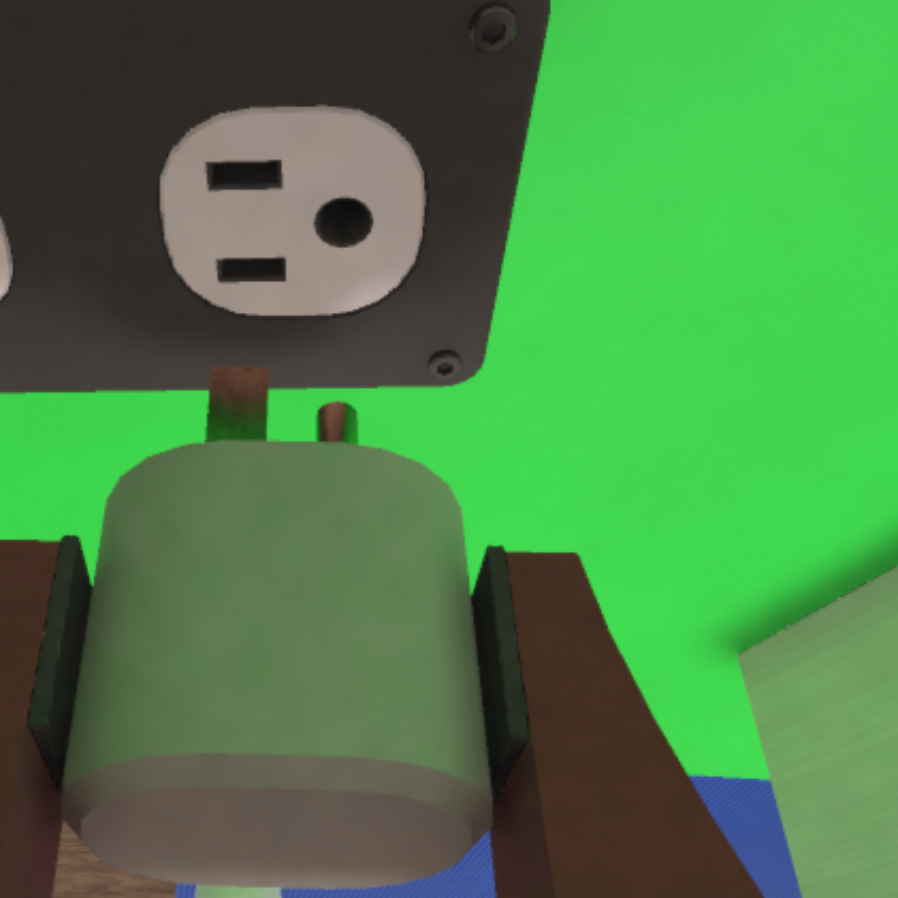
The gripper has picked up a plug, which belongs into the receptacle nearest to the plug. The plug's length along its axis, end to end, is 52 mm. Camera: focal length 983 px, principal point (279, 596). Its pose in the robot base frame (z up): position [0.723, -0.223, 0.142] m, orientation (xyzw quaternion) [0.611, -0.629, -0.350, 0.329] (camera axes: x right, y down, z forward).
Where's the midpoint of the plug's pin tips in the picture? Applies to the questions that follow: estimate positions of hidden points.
(286, 412)

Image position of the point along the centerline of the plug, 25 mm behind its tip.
(281, 590)

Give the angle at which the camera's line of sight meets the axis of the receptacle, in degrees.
37

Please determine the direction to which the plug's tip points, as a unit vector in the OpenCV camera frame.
[0.02, -0.83, 0.56]

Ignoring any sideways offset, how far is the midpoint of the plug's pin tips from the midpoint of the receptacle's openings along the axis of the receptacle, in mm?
18 mm

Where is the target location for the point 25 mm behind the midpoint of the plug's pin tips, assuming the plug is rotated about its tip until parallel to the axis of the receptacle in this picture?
(283, 593)

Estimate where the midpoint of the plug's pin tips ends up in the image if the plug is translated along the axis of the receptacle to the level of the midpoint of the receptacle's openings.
(287, 305)

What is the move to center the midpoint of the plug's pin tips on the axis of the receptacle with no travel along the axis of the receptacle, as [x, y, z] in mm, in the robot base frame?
[11.9, -0.9, 0.0]

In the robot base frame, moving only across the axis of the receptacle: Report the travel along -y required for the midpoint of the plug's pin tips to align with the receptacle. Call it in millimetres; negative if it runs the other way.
1

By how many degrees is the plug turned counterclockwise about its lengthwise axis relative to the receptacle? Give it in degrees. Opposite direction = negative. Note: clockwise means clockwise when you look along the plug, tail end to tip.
-3

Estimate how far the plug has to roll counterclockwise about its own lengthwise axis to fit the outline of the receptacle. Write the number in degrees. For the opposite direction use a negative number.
3

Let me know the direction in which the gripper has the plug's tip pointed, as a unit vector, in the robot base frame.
[-0.03, -0.01, -1.00]

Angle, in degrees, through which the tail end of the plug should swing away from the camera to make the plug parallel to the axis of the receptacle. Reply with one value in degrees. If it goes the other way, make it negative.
1

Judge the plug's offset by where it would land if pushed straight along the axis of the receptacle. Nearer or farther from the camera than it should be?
farther

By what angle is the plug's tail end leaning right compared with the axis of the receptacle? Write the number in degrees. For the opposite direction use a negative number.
0
